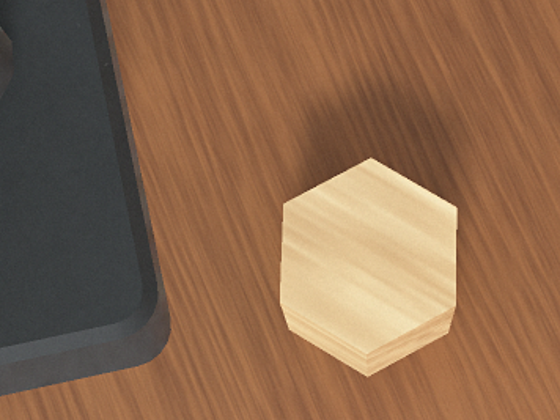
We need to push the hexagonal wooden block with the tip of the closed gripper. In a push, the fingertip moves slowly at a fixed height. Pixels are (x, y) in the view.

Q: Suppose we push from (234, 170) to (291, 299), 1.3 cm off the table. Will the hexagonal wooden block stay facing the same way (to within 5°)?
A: No
